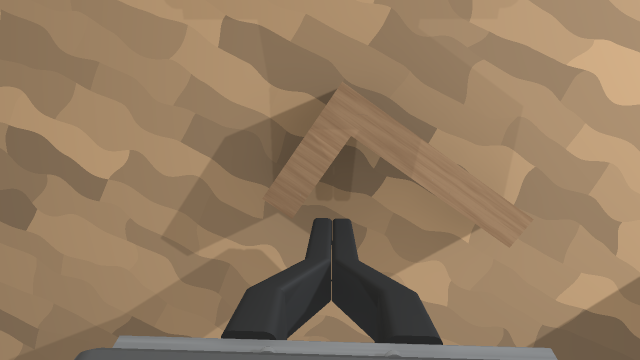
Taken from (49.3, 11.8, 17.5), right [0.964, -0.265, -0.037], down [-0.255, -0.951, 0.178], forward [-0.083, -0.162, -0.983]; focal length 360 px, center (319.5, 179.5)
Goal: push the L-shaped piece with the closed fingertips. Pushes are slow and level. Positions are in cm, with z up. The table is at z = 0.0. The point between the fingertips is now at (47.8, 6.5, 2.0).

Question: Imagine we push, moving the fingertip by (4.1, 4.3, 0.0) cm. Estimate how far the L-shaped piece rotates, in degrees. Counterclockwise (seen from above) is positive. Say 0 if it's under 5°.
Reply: -20
